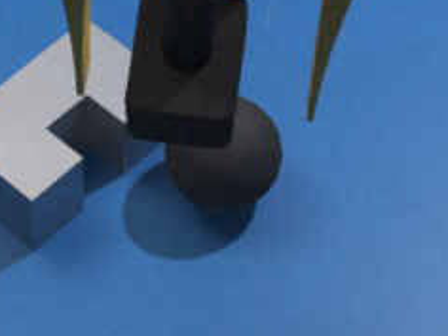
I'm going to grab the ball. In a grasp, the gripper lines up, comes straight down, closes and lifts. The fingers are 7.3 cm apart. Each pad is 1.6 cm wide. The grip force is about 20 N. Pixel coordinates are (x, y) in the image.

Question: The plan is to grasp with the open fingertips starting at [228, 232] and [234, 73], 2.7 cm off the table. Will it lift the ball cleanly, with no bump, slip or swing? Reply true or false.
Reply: true
